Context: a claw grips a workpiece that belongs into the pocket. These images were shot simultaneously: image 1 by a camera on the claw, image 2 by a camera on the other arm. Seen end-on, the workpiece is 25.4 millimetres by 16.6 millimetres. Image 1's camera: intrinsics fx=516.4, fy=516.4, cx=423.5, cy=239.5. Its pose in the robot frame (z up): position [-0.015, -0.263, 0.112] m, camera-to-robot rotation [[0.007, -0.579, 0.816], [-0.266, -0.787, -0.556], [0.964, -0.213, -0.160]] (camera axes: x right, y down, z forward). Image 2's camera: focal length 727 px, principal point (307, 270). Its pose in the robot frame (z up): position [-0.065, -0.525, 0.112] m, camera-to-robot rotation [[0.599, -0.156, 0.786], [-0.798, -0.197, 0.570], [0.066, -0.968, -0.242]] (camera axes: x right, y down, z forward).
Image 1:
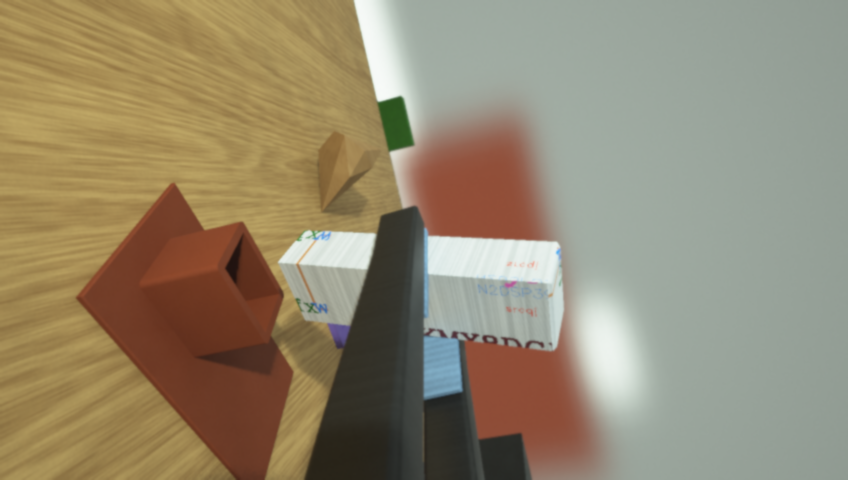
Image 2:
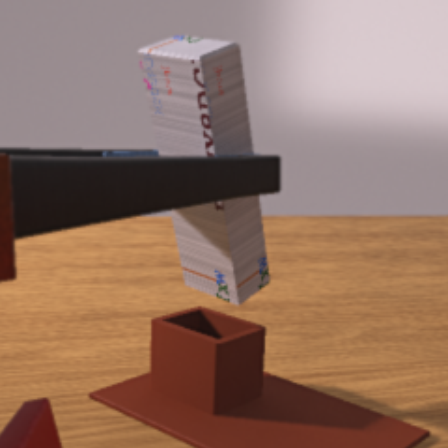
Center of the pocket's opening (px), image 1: (254, 282)
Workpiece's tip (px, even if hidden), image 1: (302, 275)
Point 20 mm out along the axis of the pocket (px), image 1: (311, 269)
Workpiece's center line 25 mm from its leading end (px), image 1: (368, 281)
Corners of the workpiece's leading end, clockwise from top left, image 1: (301, 234), (323, 286), (303, 315), (278, 262)
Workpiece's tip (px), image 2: (227, 285)
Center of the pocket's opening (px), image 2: (208, 323)
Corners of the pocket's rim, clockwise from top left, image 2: (161, 319), (199, 309), (255, 327), (218, 339)
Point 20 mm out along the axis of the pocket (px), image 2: (210, 269)
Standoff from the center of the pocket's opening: 14 mm
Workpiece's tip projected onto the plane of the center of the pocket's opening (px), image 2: (226, 323)
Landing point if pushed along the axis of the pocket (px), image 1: (264, 283)
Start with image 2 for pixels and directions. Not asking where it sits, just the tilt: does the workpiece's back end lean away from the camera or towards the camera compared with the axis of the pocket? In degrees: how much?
17° towards
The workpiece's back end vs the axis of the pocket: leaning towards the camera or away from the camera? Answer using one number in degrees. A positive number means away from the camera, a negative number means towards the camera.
-17
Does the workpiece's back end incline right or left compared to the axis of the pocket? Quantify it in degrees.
10° left
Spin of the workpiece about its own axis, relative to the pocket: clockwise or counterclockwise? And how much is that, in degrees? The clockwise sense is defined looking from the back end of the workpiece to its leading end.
0°
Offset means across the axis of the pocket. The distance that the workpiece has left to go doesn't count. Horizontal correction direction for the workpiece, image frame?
left
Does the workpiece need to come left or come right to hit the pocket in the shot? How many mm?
Left, 6 mm
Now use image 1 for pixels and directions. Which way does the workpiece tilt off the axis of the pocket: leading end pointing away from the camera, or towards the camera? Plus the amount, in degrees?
14° away
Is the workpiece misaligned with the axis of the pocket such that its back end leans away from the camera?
No
